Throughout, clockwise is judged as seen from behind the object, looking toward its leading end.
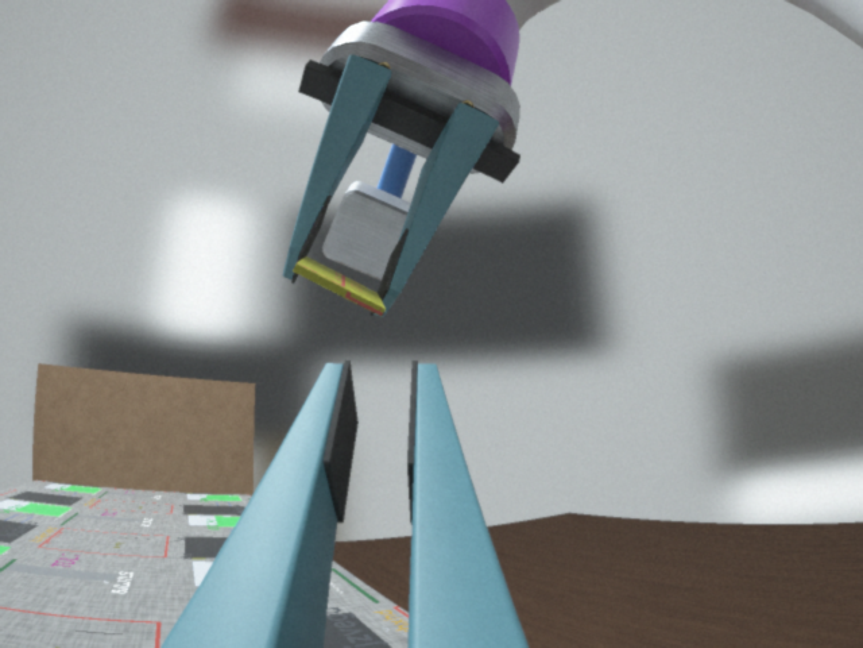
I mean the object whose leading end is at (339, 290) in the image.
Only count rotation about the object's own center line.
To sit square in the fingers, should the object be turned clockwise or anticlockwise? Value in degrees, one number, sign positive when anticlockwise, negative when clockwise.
-5
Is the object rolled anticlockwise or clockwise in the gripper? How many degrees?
Anticlockwise, 5°
